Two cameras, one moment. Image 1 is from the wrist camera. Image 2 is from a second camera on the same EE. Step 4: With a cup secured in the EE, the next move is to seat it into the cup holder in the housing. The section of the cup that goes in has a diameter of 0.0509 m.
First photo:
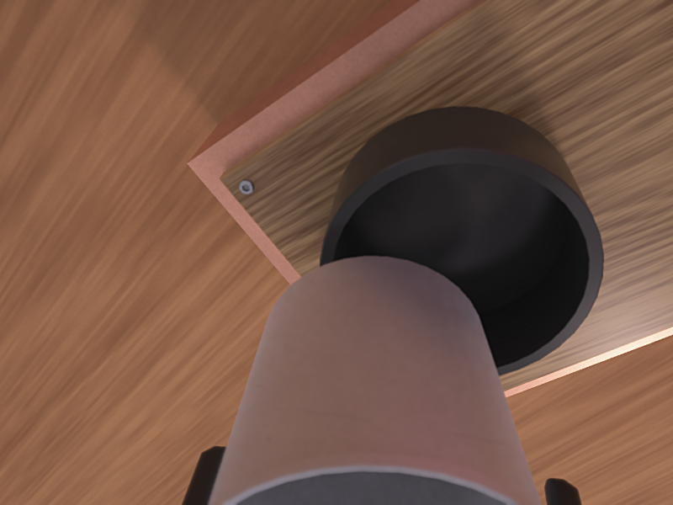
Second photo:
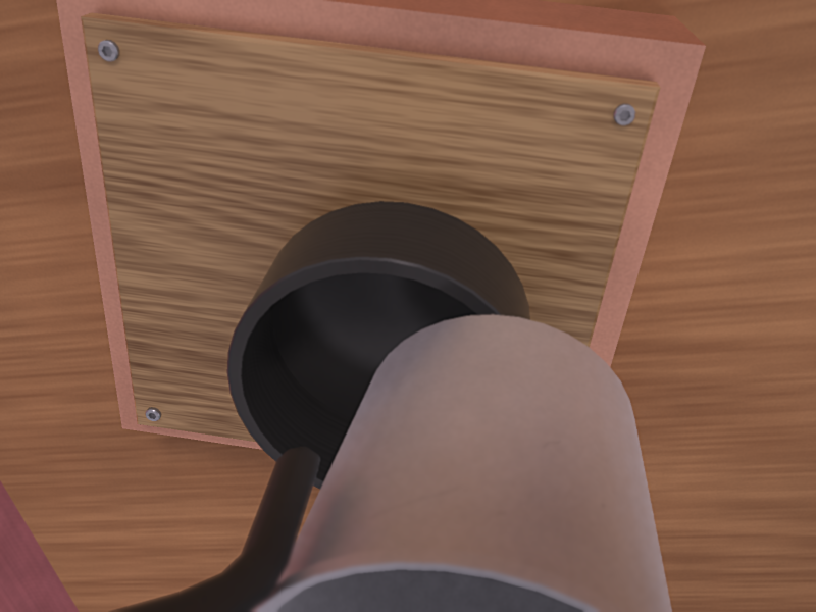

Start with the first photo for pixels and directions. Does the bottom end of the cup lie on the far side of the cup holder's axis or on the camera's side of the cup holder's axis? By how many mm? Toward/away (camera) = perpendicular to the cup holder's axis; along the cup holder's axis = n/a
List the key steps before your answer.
The first photo: leading end at (372, 350), cup holder at (456, 279)
The second photo: leading end at (495, 430), cup holder at (377, 395)
Let g be the gap along the axis, d the offset away from the first photo's camera, and s the offset to the right in the first photo
s ≈ -18.9 mm
In the first photo it looks 14.8 mm out along the axis: 0.56 g + 0.82 d + 0.1 s = 14.8
In the second photo it looks 1.2 mm out along the axis: 0.63 g - 0.7 d - 0.33 s = 1.2
Solving: g = 8.3 mm, d = 14.7 mm
Final answer: far side, 14.7 mm

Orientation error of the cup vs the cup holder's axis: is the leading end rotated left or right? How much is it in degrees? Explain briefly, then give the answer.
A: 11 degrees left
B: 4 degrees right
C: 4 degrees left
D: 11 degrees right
Leading end at (372, 350)
30 mm back along its center line: (373, 452)
If it were straight, that would be at (362, 455)
The difference has a component of 11.0 px right
At about 5.27 px/mm, that's 11.0 / 5.27 = 2.1 mm
Its tail end leans asin(2.1 / 30) = 4° that way, so its leading end points left
Final answer: C

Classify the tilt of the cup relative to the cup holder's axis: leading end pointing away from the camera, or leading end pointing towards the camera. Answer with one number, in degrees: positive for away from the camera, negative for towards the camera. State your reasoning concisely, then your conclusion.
If it were straight, the cup would be seen about 41° from end-on
It's seen about 39° from end-on
Its tail end leans 41 - 39 = 2° towards the camera, so its leading end points away from the camera
Final answer: 2

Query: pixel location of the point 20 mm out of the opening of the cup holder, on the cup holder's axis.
(461, 336)

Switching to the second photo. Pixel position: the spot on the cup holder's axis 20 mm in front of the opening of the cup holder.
(361, 464)

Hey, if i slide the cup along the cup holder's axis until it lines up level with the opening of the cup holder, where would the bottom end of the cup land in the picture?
(496, 403)

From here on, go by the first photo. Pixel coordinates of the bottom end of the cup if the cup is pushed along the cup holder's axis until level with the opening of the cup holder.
(374, 328)
